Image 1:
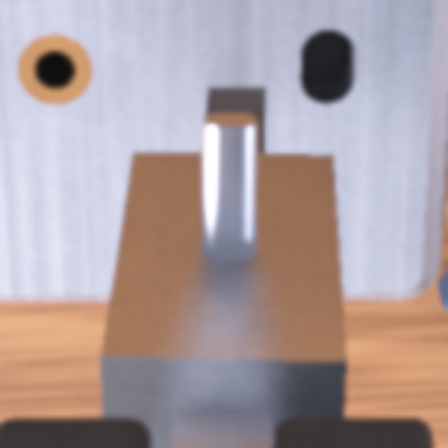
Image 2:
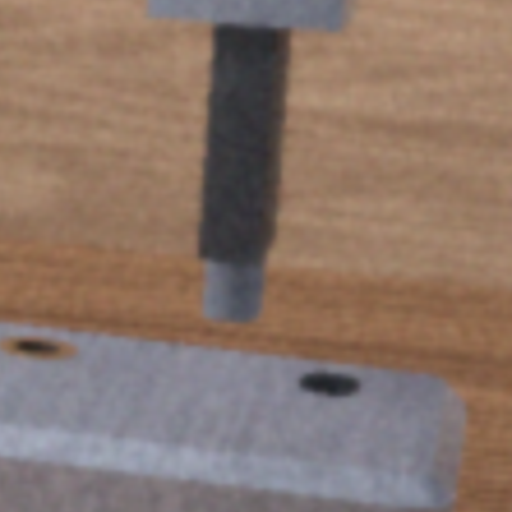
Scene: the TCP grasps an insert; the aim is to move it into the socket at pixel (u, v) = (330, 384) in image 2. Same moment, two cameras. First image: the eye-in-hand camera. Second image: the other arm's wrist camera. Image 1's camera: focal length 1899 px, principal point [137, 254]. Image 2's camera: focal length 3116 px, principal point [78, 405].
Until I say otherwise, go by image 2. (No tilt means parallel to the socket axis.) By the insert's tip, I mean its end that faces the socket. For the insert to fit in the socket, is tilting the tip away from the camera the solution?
Yes
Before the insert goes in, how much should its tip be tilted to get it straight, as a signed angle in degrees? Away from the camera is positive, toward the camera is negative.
+3°
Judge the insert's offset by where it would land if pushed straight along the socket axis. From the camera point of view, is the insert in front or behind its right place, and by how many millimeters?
In front, 4 mm
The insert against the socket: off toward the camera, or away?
toward the camera
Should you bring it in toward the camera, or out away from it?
Out away from it
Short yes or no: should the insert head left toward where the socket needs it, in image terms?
No
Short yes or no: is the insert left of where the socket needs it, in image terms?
Yes
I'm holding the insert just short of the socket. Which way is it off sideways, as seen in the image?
Left.
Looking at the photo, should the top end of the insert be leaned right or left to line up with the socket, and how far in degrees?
Right, 2°
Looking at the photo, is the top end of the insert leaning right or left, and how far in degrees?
Left, 2°
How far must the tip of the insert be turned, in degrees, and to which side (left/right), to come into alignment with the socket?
2 degrees, left
